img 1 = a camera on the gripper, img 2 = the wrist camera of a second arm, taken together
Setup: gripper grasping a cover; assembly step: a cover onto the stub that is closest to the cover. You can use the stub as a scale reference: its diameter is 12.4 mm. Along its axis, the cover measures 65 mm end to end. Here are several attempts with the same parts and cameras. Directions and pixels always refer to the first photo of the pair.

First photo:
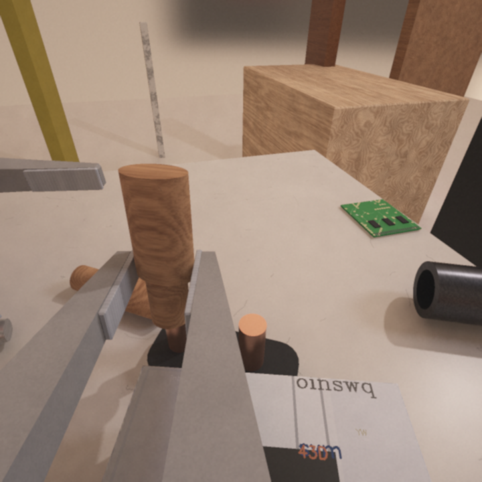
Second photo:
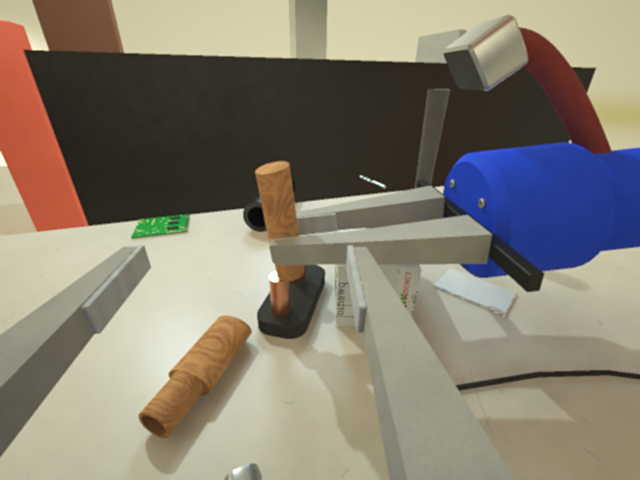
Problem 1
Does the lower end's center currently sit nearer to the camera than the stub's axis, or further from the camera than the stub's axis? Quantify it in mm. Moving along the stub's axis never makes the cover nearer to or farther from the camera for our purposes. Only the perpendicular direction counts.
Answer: 6.8 mm nearer
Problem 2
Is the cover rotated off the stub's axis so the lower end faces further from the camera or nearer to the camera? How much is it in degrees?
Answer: 6° nearer
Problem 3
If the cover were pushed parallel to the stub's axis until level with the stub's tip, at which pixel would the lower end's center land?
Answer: (171, 318)

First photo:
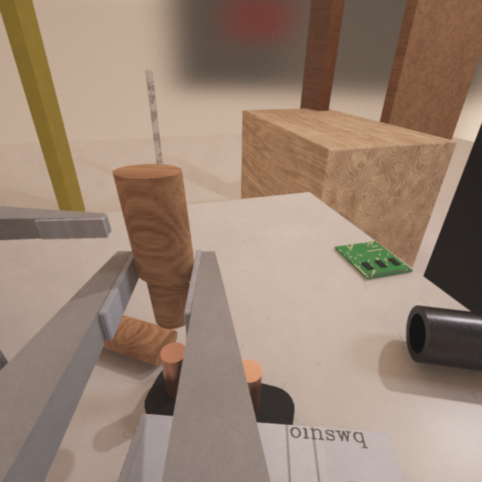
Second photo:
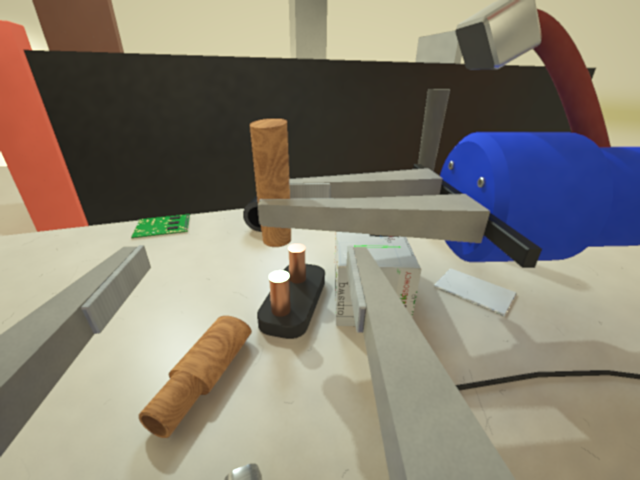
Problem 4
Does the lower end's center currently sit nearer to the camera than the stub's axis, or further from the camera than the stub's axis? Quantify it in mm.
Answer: 0.8 mm nearer
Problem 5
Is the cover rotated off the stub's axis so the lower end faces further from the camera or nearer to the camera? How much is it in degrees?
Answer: 1° nearer
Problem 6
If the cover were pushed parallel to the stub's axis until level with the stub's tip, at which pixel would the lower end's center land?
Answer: (179, 352)

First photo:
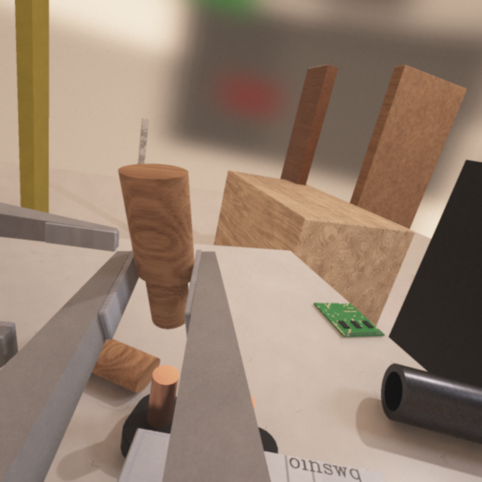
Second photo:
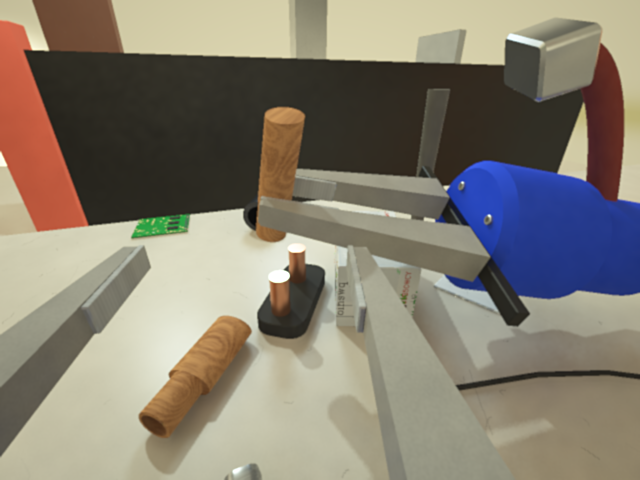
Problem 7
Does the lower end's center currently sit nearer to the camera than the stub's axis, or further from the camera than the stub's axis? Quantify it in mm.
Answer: 2.7 mm further
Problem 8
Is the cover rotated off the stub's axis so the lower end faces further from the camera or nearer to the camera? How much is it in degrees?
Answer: 9° further
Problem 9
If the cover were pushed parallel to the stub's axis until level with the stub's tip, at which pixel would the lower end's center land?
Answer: (162, 370)

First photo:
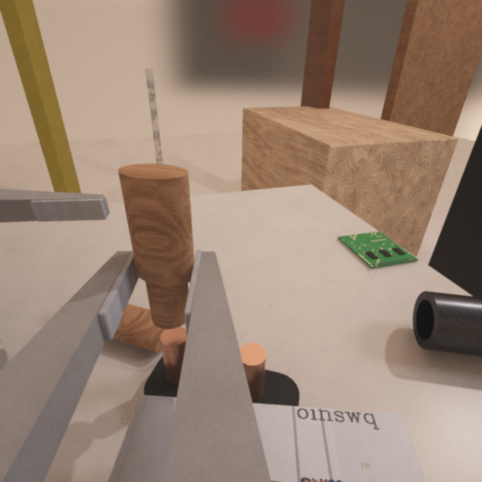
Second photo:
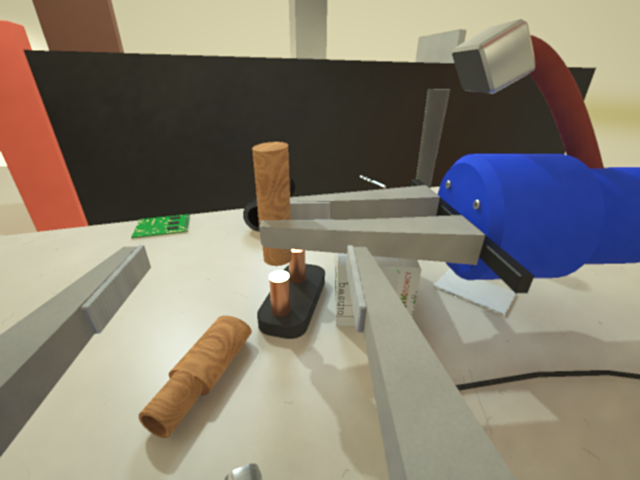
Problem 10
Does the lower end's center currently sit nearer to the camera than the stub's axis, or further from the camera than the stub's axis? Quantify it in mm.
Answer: 0.0 mm
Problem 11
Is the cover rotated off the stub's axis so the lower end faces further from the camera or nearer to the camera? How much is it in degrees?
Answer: 0°
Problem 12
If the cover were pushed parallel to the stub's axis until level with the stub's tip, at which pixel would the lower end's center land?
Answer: (173, 335)
